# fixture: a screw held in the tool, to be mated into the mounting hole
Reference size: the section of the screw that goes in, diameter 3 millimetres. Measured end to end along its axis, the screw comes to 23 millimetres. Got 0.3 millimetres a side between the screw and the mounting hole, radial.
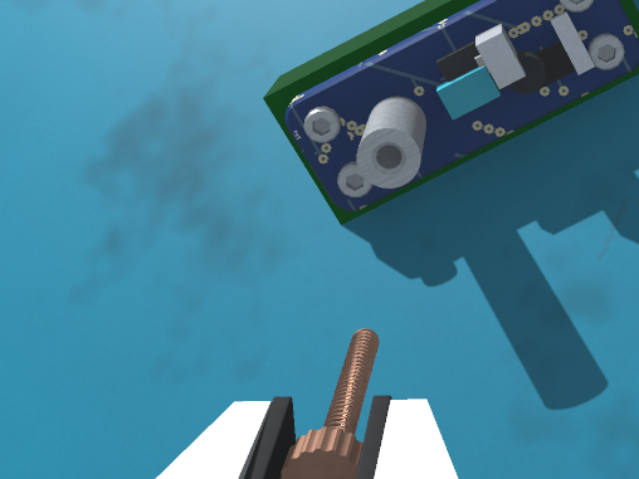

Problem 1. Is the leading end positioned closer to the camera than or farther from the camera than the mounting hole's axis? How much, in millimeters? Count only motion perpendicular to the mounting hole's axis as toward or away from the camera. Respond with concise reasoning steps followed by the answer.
Leading end at x=365, y=340, mounting hole at x=388, y=158
Gap along the axis ≈ 35.8 mm
Pushed straight in, it lands at x=394, y=203
Its miss has a component of 43.1 px farther from the camera
Scale that way ≈ 6.58 px/mm
Offset = 43.1 / 6.58 = 6.6 mm
Final answer: 6.6 mm farther

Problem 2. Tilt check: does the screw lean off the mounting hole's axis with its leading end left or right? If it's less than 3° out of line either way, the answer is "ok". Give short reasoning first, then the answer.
Leading end at x=365, y=340
20 mm back along its center line: x=329, y=461
If it were straight, that would be at x=338, y=468
The difference has a component of 10.0 px left
At about 11.8 px/mm, that's 10.0 / 11.8 = 0.8 mm
Its back end leans asin(0.8 / 20) = 2° that way, so its leading end points right
Final answer: ok

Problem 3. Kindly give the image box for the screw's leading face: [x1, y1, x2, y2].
[351, 327, 379, 353]

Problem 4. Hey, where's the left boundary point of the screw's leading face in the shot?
x=351, y=337

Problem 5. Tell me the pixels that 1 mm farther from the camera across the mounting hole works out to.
6.7

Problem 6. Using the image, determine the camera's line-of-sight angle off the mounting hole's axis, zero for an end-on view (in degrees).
21
